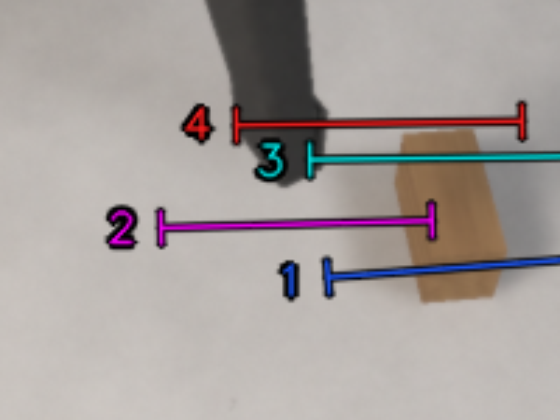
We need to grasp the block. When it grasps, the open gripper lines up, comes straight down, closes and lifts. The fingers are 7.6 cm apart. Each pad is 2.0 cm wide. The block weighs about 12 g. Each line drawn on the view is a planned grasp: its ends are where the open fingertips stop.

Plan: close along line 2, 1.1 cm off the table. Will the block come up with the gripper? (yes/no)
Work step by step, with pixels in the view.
Open fingertips: (161, 227) and (431, 220)
Way in: a finger hits the block at (438, 169).
Answer: no
